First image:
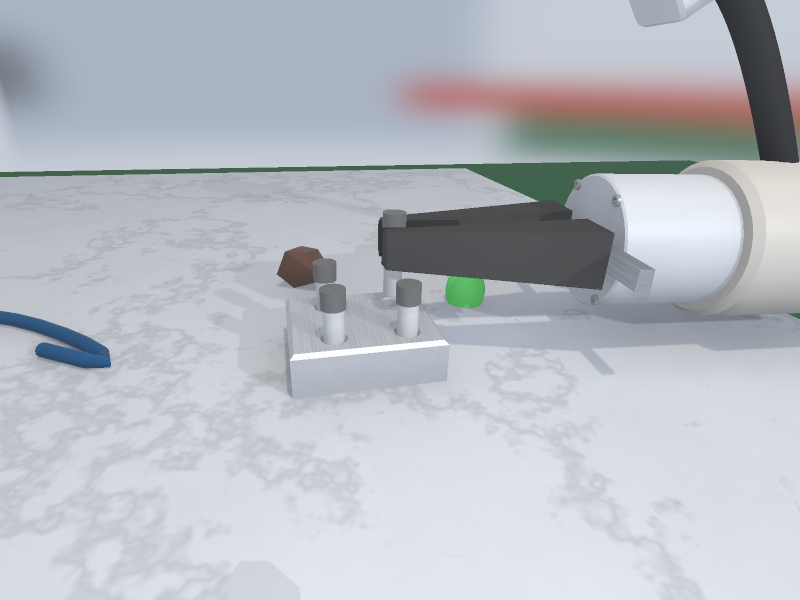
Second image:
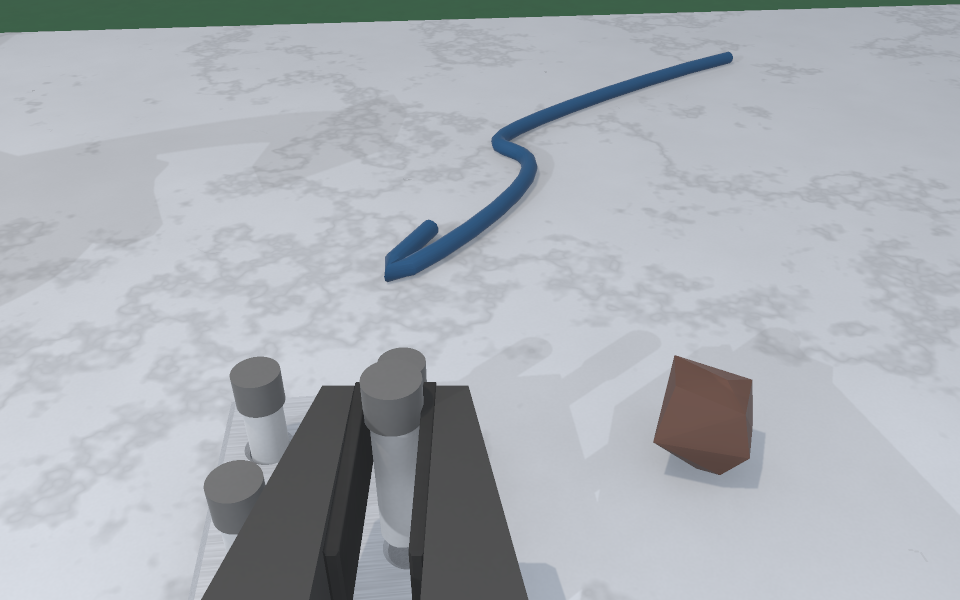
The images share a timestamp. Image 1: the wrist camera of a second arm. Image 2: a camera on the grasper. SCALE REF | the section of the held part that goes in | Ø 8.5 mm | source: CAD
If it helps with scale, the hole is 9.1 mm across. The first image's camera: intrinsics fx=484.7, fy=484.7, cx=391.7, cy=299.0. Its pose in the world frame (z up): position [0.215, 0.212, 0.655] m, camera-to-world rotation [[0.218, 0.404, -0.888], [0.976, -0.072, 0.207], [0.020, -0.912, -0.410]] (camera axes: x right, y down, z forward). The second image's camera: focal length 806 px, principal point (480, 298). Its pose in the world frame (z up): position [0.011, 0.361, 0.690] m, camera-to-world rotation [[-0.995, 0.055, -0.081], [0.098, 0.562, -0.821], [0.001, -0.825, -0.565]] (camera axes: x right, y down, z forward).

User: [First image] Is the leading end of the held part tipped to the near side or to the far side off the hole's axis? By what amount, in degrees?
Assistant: 0°

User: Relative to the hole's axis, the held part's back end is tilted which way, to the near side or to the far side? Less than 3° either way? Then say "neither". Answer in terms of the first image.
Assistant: neither

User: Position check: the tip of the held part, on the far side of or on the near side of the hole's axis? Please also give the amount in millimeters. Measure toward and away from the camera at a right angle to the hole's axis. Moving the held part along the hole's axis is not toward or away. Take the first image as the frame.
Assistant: Near side, 1 mm

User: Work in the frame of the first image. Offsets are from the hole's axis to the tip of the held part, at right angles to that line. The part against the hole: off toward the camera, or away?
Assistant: toward the camera
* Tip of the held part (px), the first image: (392, 293)
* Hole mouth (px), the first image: (391, 301)
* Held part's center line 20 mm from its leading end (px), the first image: (393, 252)
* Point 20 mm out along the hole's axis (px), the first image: (391, 261)
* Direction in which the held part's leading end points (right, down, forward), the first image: [-0.03, 0.91, 0.41]
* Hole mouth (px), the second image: (411, 545)
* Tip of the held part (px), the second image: (403, 531)
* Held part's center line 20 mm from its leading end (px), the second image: (397, 456)
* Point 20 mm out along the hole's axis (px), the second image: (406, 473)
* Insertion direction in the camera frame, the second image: [0.00, 0.83, 0.56]
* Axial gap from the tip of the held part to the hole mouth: 5 mm
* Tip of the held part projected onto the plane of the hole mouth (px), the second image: (404, 547)
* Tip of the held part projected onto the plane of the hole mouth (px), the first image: (392, 302)

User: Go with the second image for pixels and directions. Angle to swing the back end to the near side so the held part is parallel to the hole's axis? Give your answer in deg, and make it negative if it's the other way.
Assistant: -1
